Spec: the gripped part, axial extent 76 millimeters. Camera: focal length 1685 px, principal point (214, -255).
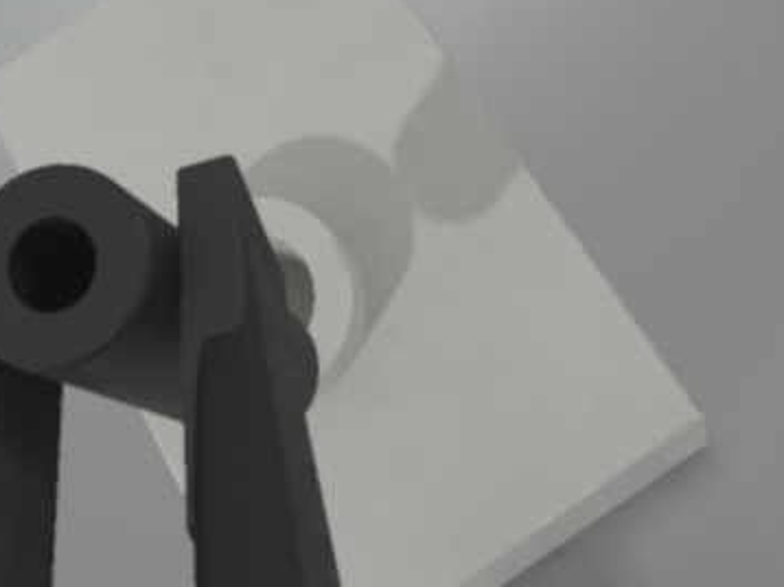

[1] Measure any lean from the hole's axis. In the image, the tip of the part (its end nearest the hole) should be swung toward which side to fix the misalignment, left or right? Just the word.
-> right
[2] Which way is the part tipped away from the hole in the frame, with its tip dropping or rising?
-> rising
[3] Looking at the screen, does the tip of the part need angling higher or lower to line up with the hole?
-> Lower
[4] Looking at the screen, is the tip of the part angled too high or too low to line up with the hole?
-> Too high
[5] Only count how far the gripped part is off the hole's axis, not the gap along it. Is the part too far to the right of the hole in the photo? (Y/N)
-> Y
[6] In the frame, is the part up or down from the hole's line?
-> It's down from the line in the frame.
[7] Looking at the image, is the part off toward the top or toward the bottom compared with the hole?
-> It's off toward the bottom of the image.
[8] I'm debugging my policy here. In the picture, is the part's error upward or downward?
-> Downward
